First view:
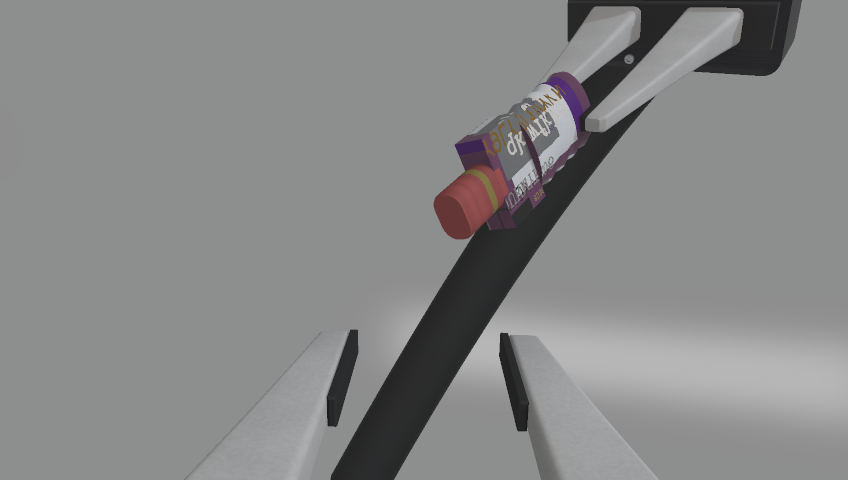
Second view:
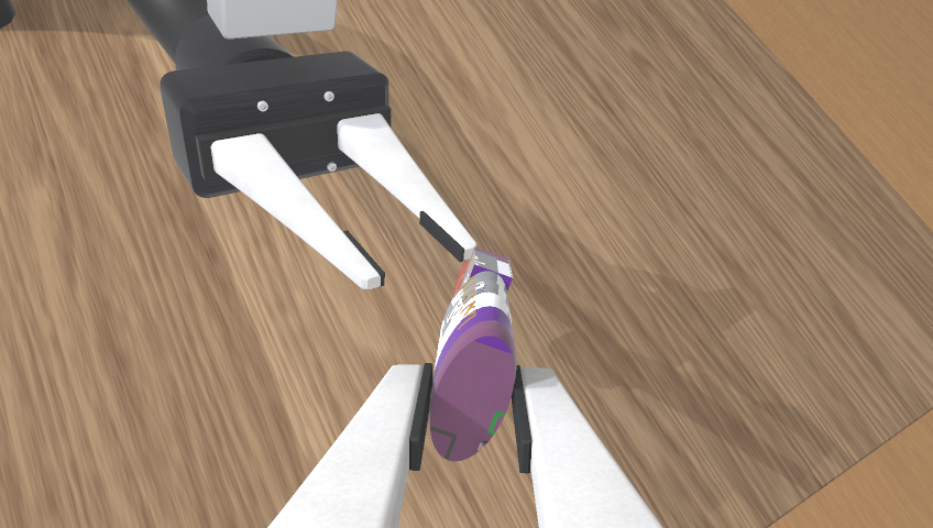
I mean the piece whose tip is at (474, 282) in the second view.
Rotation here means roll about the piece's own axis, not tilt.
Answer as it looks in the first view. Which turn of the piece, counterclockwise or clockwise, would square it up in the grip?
clockwise

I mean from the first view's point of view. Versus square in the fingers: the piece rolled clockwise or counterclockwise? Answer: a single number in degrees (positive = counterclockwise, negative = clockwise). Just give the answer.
18.6

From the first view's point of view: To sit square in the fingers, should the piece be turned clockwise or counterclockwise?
clockwise

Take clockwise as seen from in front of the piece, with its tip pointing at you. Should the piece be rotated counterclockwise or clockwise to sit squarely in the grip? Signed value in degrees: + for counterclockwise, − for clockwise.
-18.6
